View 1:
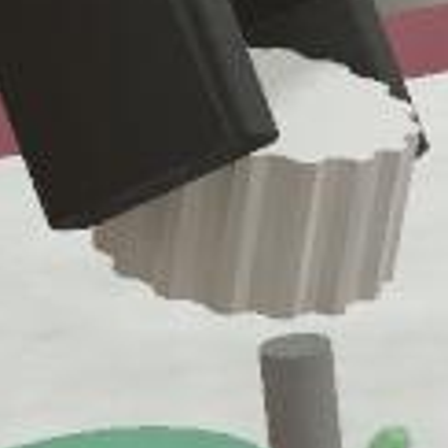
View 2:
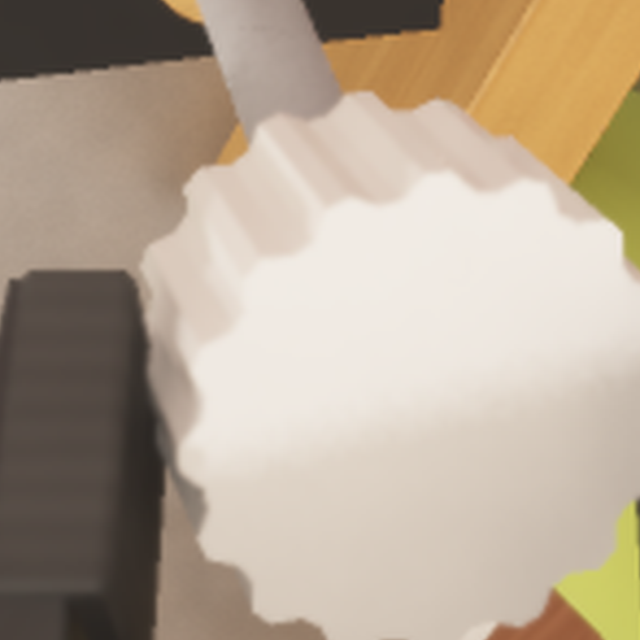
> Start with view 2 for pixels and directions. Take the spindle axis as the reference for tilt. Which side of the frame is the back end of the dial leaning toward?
Right
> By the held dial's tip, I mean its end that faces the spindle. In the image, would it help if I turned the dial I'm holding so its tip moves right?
Yes
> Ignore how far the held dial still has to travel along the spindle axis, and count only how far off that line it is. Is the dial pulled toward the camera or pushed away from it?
pushed
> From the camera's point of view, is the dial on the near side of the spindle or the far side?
The far side.
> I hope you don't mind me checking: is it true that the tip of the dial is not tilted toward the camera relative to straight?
Yes
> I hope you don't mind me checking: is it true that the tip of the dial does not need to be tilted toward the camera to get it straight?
No
